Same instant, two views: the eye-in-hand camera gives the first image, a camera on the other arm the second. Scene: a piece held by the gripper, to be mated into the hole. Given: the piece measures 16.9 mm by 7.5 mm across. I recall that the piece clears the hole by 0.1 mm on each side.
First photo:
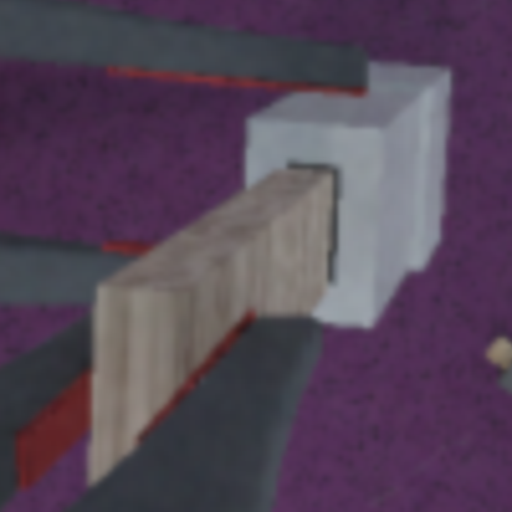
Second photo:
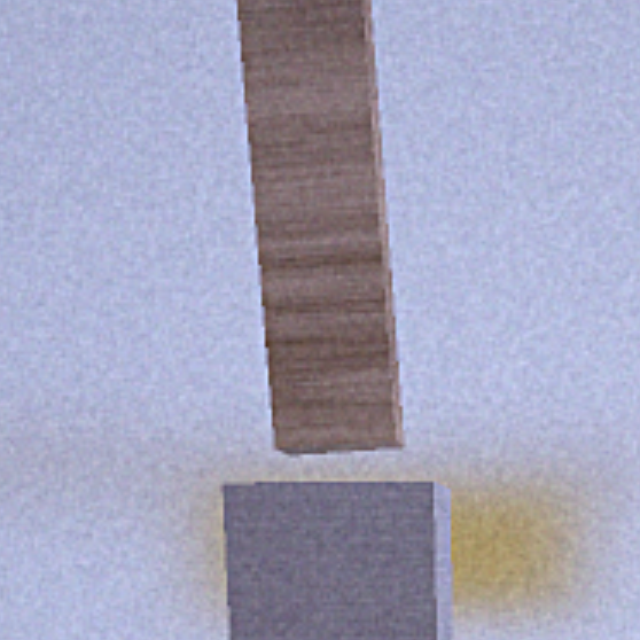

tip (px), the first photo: (302,230)
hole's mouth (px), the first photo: (310,223)
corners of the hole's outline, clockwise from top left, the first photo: (286,161), (340,166), (334,285), (280,280)
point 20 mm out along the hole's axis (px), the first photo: (279,255)
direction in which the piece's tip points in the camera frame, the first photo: [0.03, -0.14, 0.99]
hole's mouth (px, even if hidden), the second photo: (343,486)
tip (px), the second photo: (341,448)
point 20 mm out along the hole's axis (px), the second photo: (338,341)
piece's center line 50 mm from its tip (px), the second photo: (311,82)
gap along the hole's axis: 5.3 mm
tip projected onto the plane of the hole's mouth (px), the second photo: (342,486)
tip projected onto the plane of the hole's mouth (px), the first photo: (310,223)
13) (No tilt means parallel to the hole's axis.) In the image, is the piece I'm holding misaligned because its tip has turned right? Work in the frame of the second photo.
Yes
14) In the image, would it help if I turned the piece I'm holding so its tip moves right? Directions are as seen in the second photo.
No
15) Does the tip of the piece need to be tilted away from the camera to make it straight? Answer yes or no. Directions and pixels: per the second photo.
yes
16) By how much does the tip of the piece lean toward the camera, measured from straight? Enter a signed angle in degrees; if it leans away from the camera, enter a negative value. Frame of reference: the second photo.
3.5°
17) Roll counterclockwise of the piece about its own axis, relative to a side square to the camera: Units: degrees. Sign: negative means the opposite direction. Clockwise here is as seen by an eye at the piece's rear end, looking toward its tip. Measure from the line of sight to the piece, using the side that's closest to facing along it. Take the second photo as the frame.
-11.8
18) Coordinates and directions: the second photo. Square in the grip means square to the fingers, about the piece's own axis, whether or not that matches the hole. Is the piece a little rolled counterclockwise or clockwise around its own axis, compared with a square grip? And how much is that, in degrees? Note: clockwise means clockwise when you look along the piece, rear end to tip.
clockwise, 2.7°
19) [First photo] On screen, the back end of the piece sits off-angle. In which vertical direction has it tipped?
Up
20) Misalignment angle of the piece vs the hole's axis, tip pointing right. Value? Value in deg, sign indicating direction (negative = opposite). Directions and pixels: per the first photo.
-3.1
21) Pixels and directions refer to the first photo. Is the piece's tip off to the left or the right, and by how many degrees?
The left, 3.1°
